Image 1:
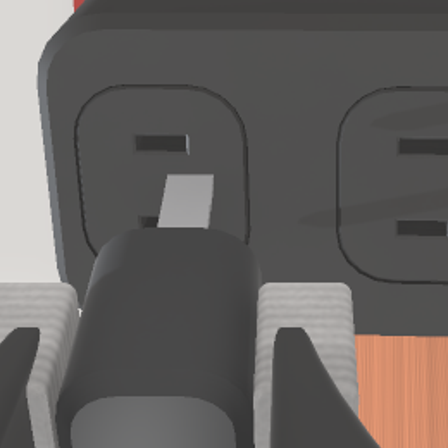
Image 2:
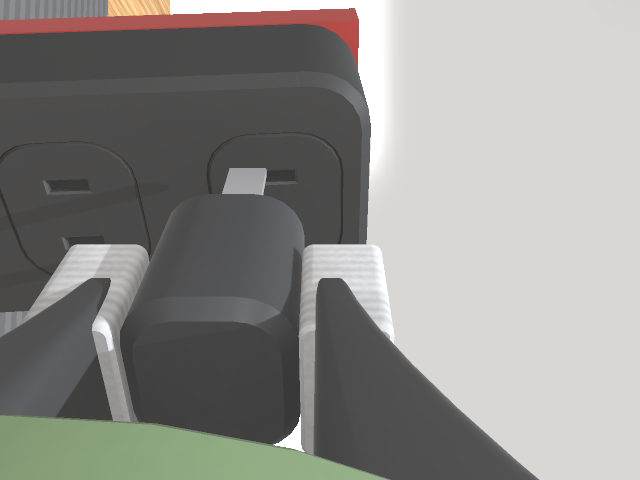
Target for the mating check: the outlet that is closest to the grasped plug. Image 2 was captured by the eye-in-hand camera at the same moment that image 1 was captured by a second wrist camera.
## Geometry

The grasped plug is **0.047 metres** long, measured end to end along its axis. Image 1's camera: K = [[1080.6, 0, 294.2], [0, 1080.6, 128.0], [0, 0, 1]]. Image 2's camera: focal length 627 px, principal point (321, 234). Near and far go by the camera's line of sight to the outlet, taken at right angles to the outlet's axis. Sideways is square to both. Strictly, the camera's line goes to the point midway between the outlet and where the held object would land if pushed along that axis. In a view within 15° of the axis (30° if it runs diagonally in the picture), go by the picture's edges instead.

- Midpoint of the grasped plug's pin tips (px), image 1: (193, 216)
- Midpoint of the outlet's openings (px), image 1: (163, 185)
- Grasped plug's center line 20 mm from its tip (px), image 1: (179, 306)
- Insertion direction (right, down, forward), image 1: [0.06, -0.38, 0.92]
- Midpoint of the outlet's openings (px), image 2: (277, 206)
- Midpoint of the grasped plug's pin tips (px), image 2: (250, 203)
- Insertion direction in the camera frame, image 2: [-0.06, -0.61, 0.79]
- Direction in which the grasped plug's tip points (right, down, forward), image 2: [0.00, -0.51, 0.86]
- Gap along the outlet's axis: 3 mm
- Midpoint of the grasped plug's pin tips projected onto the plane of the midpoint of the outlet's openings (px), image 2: (250, 193)
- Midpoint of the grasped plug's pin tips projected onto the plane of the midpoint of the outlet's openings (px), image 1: (196, 206)
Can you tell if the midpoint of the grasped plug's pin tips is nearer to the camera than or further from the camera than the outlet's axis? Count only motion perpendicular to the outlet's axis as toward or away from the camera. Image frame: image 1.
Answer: Further
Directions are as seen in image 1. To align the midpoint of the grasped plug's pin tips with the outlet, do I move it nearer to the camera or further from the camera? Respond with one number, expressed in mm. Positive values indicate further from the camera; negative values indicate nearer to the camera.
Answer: -1
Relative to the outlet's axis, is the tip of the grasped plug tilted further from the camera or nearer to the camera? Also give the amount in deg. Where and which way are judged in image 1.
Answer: 5.3° nearer
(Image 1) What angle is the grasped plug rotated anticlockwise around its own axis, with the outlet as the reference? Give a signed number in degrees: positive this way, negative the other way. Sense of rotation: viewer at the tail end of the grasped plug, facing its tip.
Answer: -1.0
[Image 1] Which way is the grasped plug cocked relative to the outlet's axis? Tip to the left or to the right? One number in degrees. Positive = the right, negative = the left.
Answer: -5.8
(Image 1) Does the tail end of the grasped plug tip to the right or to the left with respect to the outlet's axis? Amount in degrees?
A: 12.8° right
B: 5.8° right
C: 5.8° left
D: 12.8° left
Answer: B
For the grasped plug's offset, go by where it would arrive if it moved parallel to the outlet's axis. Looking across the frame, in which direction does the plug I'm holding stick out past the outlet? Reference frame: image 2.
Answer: To the left.
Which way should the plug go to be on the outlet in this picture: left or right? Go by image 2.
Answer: right
